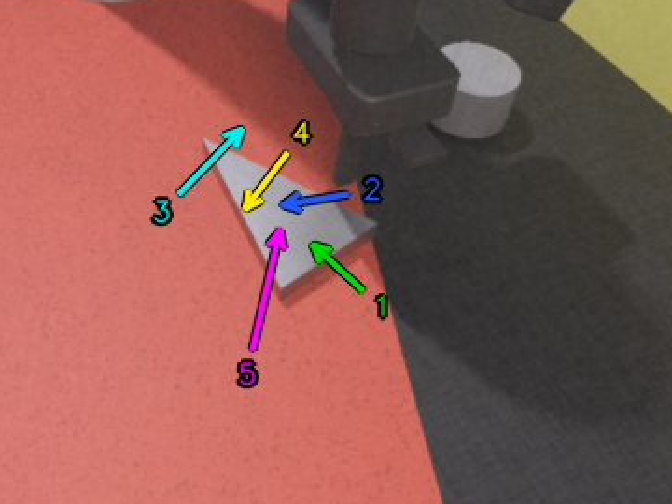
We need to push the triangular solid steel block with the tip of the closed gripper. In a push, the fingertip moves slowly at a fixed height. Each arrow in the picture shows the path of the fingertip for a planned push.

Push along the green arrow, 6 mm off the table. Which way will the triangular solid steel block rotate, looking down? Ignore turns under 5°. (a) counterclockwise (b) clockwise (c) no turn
c
